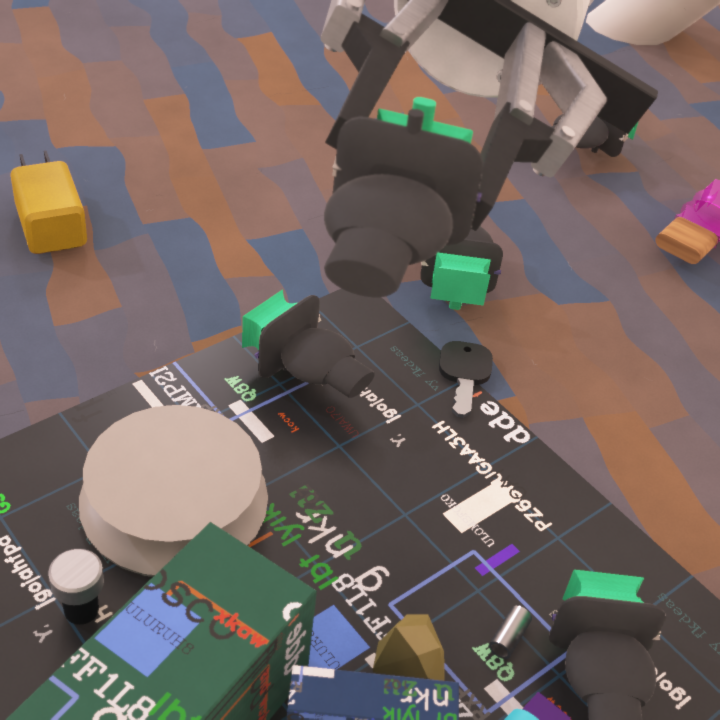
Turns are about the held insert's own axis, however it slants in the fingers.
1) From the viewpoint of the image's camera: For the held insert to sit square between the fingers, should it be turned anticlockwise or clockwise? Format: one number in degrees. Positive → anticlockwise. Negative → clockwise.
-20
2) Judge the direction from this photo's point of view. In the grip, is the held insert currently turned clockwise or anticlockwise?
Anticlockwise
